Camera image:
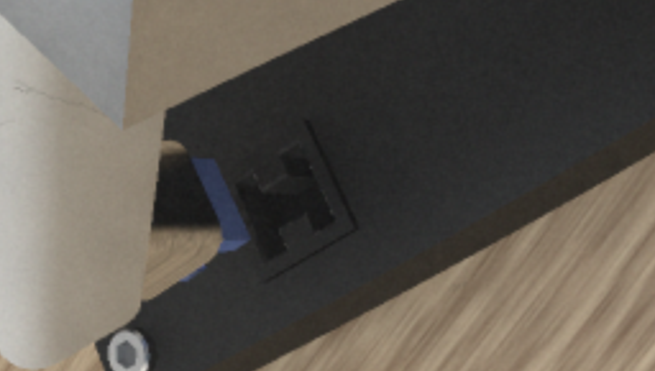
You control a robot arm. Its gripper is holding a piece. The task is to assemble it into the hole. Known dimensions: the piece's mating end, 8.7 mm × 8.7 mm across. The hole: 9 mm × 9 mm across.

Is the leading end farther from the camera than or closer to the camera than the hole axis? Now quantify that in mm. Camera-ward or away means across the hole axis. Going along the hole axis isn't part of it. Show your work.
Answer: Leading end at (202, 220), hole at (281, 202)
Gap along the axis ≈ 9.9 mm
Pushed straight in, it lands at (256, 221)
Its miss has a component of 24.7 px farther from the camera
Scale that way ≈ 8.14 px/mm
Offset = 24.7 / 8.14 = 3.0 mm
Final answer: 3.0 mm farther
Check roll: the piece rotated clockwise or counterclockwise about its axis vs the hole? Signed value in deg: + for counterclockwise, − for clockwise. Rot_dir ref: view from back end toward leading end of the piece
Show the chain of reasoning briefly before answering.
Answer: Across its leading end, its midline runs from (185, 183) to (219, 258)
Matched to the hole, that would run from (186, 183) to (218, 258)
So it's rolled about 1° counterclockwise
Final answer: +1
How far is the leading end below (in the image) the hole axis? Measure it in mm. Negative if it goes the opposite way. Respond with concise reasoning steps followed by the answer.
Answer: Leading end at (202, 220), hole at (281, 202)
Gap along the axis ≈ 9.9 mm
Pushed straight in, it lands at (256, 221)
Its miss has a component of 19.8 px down in the image
Scale that way ≈ 9.64 px/mm
Offset = 19.8 / 9.64 = 2.1 mm
Final answer: +2.1
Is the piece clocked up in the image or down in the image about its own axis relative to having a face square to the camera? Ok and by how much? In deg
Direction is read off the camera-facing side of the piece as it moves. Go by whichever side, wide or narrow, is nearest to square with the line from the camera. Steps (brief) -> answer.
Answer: Across its leading end, its midline runs from (185, 183) to (219, 258)
Square to the camera, that would run from (201, 178) to (203, 263)
So it's rolled about 28° up in the image
Final answer: 28 degrees up
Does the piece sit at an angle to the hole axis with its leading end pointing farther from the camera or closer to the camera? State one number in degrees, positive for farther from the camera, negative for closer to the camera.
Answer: -1
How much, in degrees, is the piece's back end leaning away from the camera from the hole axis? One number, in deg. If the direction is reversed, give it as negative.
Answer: +1
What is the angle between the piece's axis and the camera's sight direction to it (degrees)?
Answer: 36
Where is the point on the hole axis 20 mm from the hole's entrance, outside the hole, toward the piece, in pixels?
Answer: (165, 197)
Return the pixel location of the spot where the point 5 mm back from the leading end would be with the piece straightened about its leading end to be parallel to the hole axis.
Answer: (171, 220)
